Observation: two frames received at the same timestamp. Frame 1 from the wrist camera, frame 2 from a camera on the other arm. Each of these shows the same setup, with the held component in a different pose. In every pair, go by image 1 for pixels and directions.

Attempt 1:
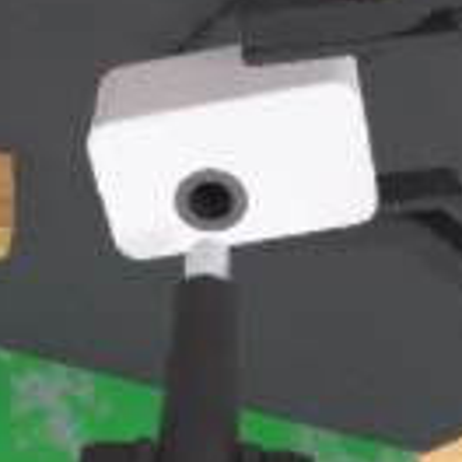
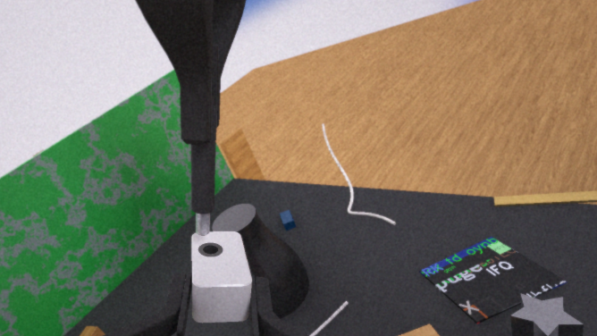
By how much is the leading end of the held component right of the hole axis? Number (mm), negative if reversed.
0.0
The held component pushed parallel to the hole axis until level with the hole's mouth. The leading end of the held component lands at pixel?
[209, 222]
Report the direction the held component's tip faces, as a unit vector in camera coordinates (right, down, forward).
[0.03, -0.51, 0.86]

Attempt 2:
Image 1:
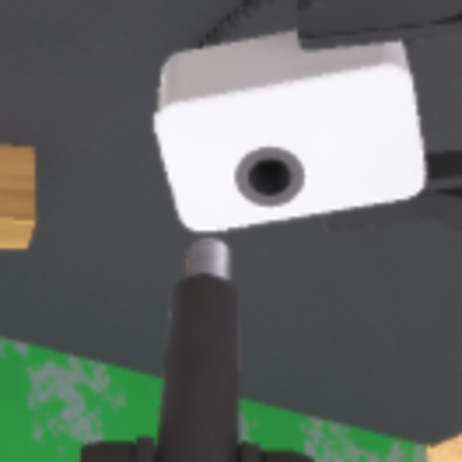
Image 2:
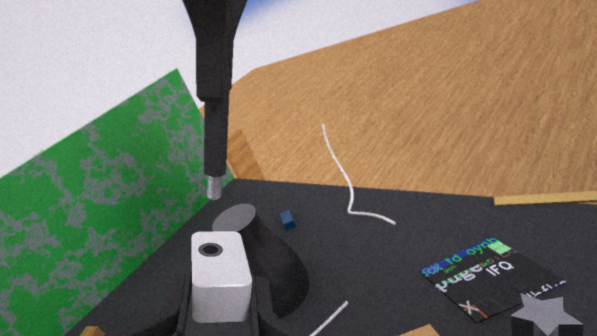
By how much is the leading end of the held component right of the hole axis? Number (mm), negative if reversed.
-8.2
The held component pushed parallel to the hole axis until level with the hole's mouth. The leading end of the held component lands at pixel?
[212, 177]
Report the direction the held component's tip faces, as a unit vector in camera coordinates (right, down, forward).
[0.03, -0.51, 0.86]

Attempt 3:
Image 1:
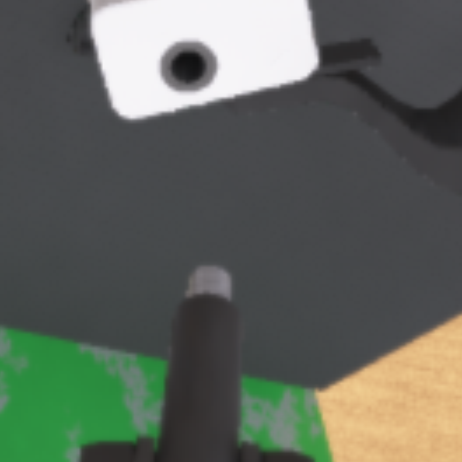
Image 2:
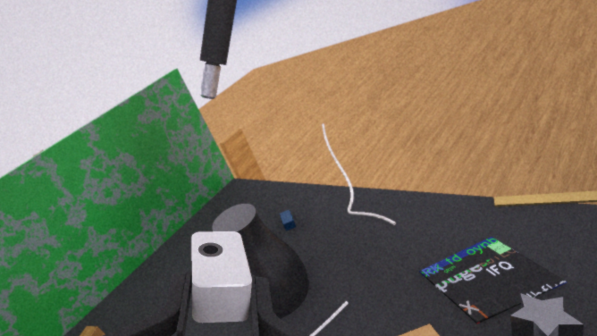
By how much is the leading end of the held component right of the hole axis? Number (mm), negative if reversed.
-1.6
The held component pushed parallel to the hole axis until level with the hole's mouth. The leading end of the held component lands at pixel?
[180, 79]
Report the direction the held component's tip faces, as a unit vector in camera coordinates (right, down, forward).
[0.04, -0.41, 0.91]

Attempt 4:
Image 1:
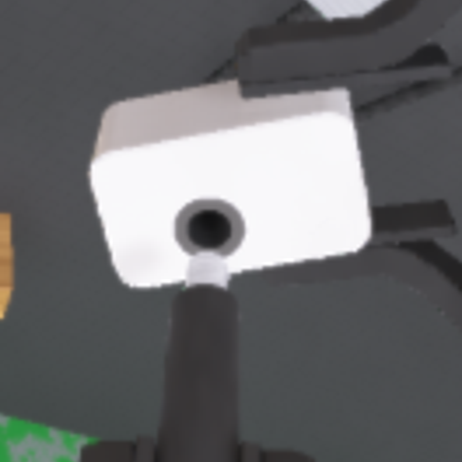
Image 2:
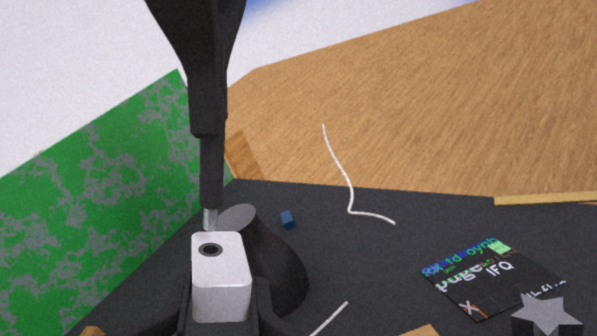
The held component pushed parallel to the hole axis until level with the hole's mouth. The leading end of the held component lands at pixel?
[209, 230]
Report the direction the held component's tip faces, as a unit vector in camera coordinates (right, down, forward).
[0.03, -0.46, 0.89]
